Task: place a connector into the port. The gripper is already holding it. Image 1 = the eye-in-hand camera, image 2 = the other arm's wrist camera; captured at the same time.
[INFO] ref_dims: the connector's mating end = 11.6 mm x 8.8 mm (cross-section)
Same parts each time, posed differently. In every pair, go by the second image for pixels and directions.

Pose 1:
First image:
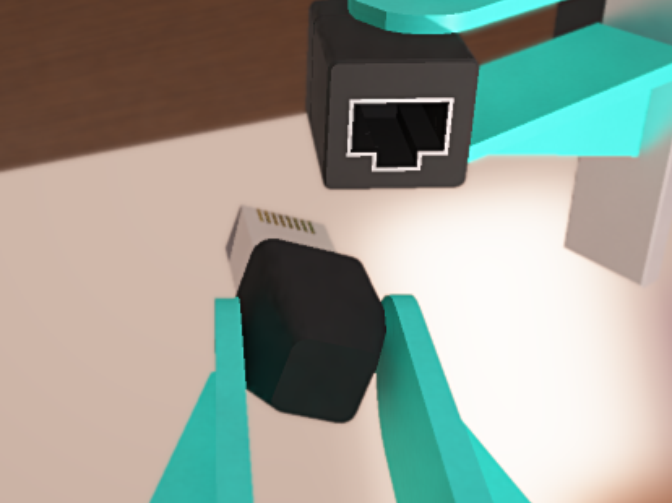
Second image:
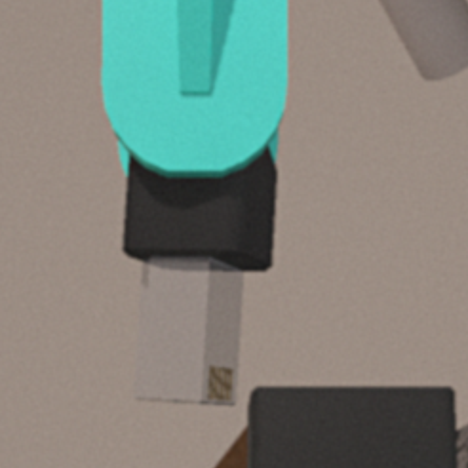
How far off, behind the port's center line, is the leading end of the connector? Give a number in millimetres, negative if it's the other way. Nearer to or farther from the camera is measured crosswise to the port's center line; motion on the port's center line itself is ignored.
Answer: 15
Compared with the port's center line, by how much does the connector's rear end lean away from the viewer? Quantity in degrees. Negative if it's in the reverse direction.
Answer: -5
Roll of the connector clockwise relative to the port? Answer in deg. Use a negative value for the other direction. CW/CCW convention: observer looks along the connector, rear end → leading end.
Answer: 18
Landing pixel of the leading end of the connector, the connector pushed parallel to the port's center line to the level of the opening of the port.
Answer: [190, 410]

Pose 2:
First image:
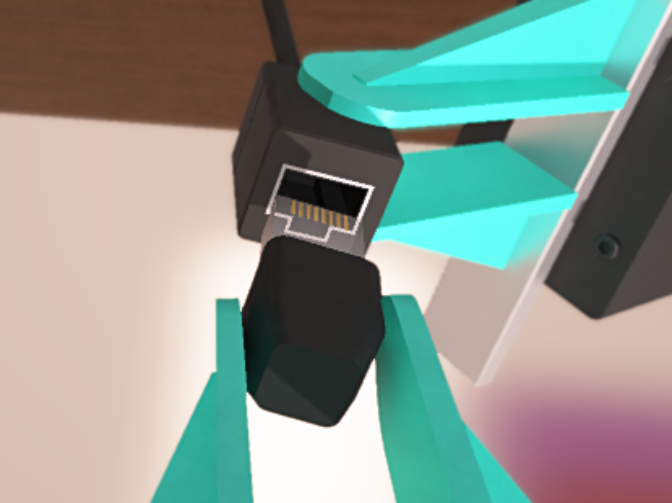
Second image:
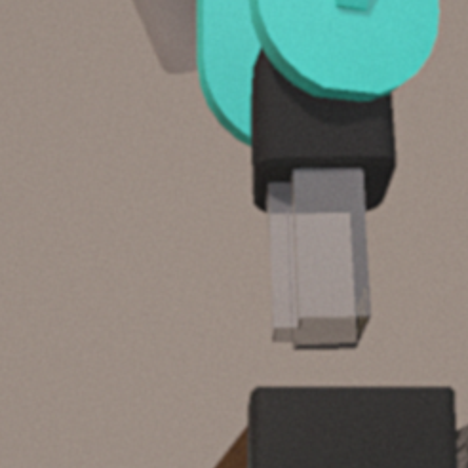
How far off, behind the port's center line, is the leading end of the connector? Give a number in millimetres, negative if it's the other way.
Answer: 1
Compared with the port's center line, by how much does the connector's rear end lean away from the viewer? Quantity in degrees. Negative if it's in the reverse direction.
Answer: 6
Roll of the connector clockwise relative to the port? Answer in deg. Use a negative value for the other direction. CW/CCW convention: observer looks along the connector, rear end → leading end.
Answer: 0
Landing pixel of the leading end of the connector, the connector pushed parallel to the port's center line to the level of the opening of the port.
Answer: [330, 397]

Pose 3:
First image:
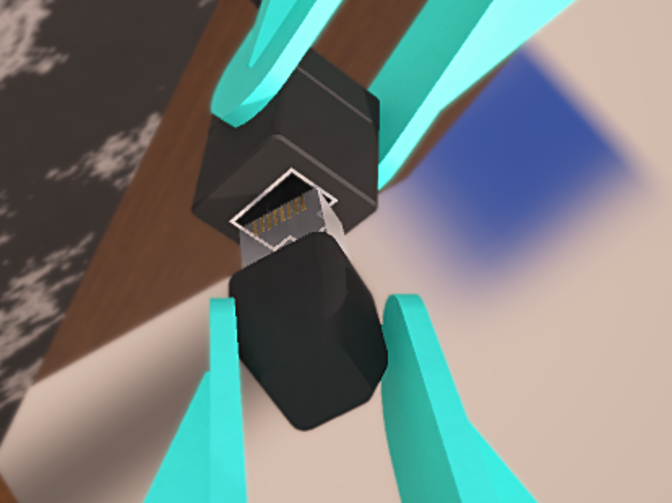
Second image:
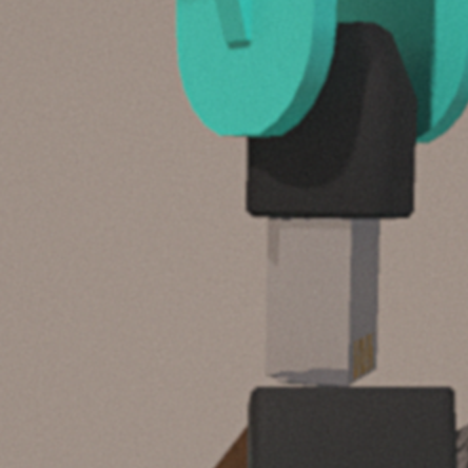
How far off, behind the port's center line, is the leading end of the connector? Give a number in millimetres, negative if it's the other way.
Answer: 0
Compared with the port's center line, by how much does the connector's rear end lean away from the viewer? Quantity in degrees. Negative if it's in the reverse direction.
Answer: -15
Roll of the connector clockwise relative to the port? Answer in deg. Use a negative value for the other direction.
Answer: 20
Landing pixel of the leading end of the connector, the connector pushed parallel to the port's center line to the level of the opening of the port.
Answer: [329, 395]

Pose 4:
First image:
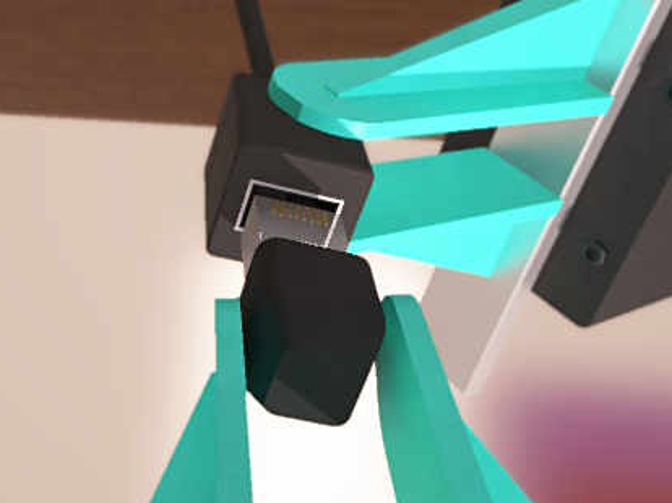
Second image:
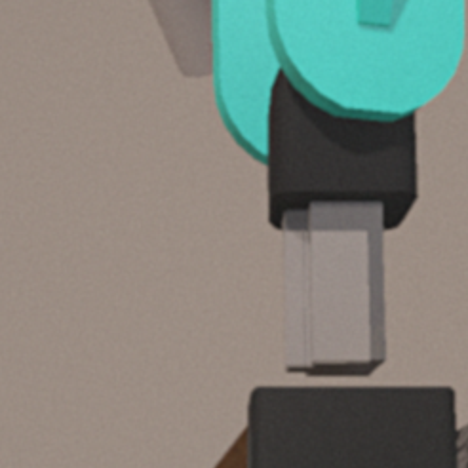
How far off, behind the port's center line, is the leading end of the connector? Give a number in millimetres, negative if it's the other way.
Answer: 0
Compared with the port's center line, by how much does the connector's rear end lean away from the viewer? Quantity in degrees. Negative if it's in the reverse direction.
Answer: 0
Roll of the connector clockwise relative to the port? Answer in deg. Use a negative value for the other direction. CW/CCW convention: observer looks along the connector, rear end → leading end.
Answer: 0
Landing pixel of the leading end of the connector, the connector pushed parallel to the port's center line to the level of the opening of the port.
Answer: [343, 395]
